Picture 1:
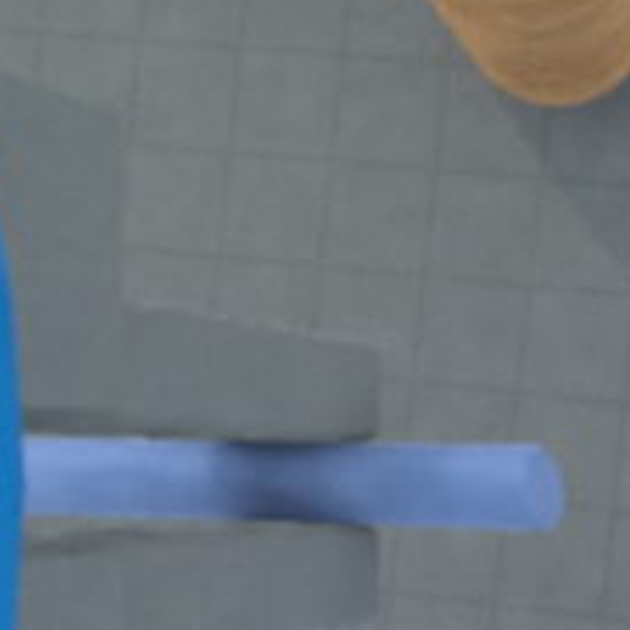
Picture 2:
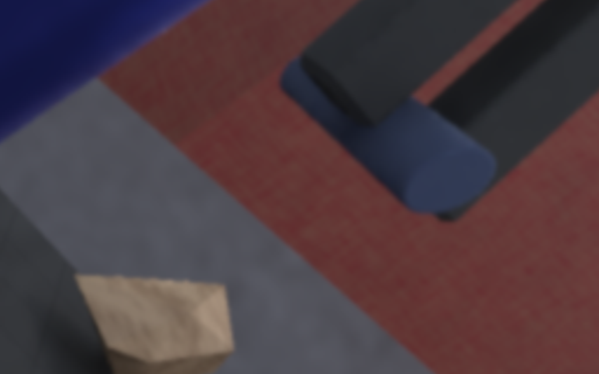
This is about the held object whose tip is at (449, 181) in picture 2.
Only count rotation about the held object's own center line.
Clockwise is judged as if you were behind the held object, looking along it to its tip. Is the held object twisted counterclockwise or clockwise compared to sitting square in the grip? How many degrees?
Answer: Counterclockwise, 19 deg

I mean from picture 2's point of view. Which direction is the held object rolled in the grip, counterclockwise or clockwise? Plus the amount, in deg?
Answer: Clockwise, 19 deg

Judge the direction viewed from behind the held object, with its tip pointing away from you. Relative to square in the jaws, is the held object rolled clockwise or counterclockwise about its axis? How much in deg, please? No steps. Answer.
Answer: Counterclockwise, 19 deg
